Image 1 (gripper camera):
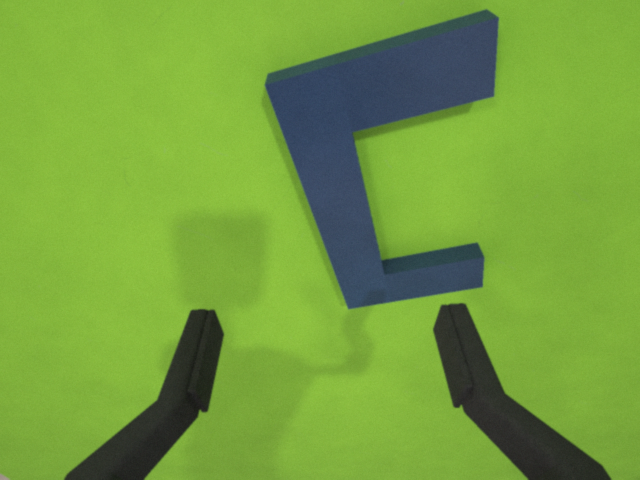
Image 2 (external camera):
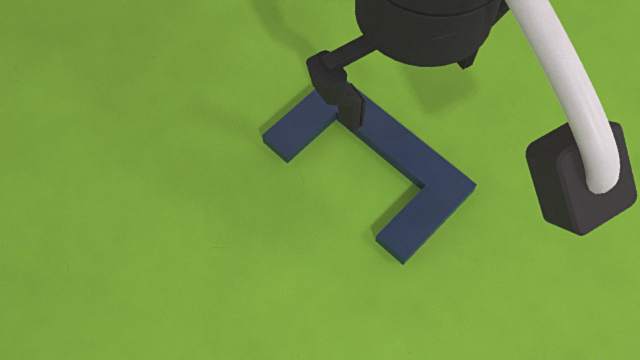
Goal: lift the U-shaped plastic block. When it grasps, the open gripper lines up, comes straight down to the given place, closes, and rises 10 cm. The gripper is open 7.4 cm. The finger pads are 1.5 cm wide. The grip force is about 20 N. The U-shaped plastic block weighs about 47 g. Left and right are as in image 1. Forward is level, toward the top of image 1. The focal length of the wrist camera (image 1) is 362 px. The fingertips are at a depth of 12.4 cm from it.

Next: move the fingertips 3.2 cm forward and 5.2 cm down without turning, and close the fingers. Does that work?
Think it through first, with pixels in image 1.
Open fingertips: (230, 160) and (422, 154)
Their height above the table: 0.5 cm
Way in: clear.
The fingers overlap it by 0.5 cm from their tips.
Width at the pads: 2.7 cm
Once gripped, the pads press on it about 10° from head-on.
Weight: about 47 g
Center of mass: (377, 206), 3.3 cm horizontally from the middle of where it's gripped
The pads can hold that.
Answer: Yes.

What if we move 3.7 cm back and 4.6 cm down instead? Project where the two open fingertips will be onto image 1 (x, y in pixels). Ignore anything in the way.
(251, 285) and (398, 282)

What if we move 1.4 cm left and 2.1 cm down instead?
(193, 275) and (385, 270)

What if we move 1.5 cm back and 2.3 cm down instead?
(237, 294) and (415, 290)

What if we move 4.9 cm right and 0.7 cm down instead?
(359, 303) and (567, 298)
